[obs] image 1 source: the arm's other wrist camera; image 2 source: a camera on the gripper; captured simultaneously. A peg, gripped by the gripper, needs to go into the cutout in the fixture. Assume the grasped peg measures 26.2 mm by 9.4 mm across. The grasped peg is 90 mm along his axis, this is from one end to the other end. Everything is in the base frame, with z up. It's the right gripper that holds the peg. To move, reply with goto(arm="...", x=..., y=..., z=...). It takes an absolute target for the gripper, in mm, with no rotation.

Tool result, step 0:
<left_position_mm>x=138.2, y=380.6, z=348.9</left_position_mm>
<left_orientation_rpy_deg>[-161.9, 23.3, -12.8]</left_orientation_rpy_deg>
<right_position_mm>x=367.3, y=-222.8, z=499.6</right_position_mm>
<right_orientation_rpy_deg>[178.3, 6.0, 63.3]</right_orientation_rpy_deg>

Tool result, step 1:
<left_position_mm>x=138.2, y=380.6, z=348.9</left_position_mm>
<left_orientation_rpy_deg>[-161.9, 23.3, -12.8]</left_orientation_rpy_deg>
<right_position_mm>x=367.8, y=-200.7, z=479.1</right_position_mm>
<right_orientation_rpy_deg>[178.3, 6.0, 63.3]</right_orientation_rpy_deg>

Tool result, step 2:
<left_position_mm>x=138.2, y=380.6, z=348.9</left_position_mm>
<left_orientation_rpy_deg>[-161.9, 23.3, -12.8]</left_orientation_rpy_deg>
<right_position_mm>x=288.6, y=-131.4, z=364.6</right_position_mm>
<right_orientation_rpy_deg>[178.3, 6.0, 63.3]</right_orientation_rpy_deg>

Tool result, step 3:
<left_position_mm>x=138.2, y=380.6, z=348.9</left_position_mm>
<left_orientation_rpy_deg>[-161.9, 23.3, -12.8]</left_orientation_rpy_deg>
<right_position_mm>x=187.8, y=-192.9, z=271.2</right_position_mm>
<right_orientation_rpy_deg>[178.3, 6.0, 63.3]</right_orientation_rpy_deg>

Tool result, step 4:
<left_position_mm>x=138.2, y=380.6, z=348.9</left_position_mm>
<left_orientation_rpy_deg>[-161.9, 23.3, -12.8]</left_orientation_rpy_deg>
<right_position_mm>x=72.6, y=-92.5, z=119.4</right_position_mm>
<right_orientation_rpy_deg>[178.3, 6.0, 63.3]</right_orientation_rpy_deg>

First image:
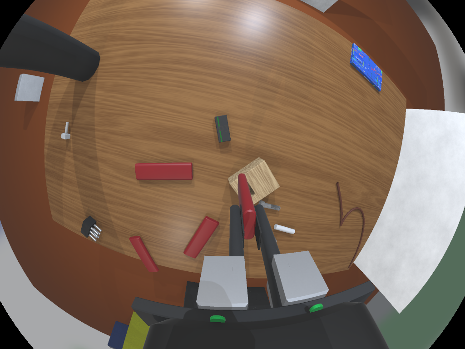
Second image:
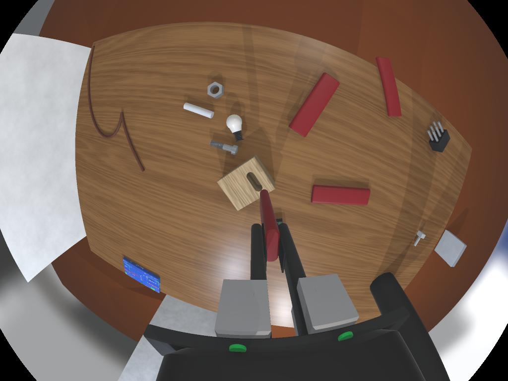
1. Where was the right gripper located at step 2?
x=288.6, y=-131.4, z=364.6
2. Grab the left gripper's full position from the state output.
x=138.2, y=380.6, z=348.9
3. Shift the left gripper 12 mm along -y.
goto(arm="left", x=138.2, y=368.6, z=348.9)
